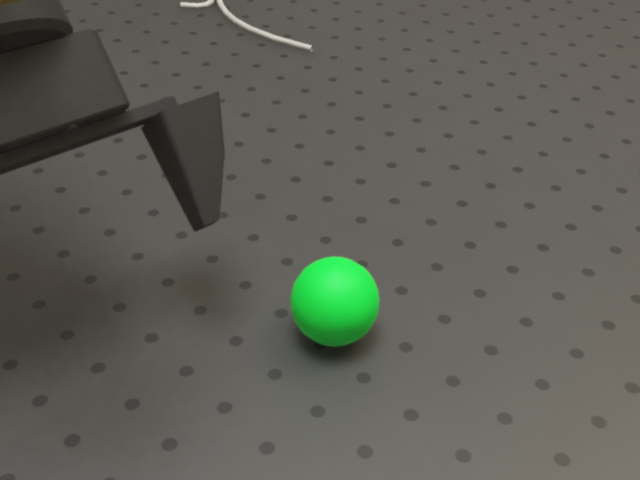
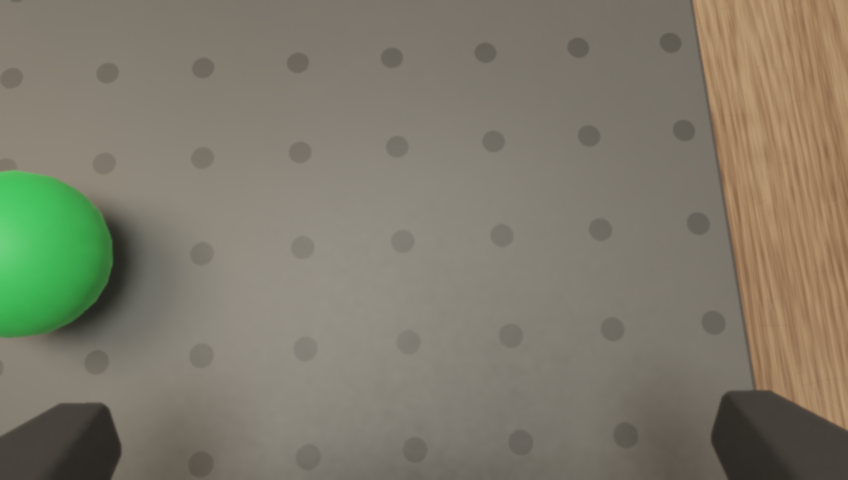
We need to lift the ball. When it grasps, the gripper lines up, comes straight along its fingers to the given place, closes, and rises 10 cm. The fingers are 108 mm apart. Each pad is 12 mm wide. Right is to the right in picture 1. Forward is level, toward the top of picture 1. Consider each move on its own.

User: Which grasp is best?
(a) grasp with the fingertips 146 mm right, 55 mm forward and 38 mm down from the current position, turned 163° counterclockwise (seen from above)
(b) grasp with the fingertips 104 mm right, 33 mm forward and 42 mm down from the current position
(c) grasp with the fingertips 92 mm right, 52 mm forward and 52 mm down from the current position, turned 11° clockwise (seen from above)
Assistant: (b)

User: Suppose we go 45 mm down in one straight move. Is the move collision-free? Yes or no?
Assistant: Yes

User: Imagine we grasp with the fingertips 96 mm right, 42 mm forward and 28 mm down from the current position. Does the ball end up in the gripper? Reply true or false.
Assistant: false

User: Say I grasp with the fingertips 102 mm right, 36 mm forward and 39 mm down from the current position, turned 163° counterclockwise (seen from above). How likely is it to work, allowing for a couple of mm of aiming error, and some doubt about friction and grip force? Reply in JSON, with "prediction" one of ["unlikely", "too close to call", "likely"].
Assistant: {"prediction": "likely"}

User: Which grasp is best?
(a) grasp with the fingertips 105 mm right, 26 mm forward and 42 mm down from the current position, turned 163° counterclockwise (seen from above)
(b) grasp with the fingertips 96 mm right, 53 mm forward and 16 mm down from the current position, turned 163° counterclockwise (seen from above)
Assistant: (a)

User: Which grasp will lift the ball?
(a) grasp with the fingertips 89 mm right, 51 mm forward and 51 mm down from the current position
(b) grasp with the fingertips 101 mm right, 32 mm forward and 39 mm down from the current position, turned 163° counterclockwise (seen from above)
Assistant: (b)
